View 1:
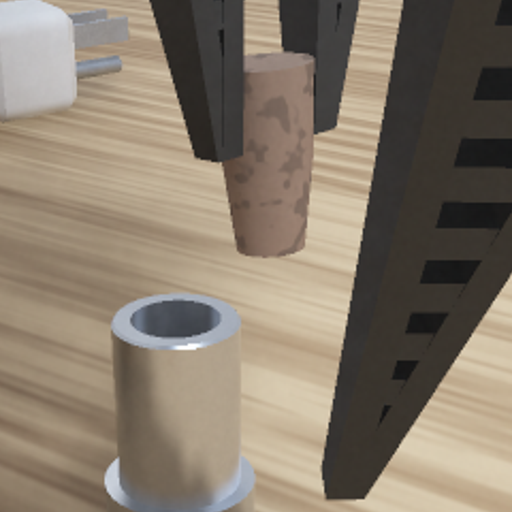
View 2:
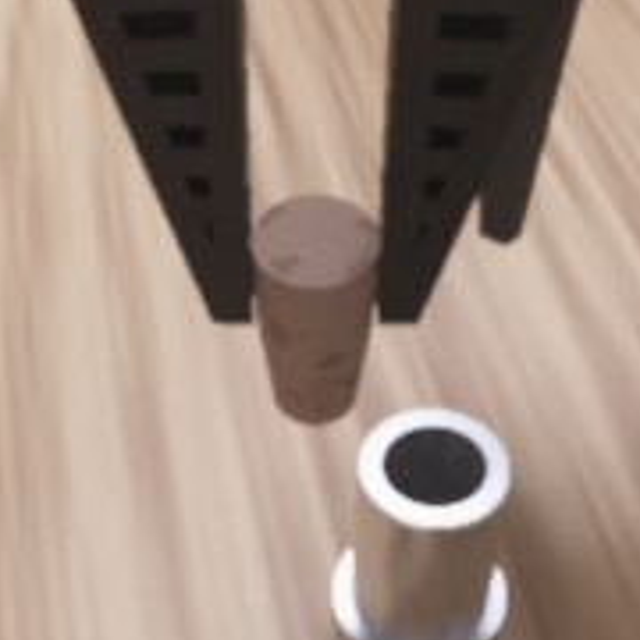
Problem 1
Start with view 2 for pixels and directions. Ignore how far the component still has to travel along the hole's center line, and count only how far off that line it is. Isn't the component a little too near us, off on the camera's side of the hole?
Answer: No
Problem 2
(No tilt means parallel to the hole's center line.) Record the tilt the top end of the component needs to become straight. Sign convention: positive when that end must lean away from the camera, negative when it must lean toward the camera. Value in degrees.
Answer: 5°
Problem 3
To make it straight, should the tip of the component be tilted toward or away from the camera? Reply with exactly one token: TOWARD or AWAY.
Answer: TOWARD
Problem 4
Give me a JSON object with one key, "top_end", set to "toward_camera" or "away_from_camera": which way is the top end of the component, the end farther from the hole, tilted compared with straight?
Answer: {"top_end": "toward_camera"}
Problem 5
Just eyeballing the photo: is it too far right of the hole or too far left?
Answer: It's too far left.
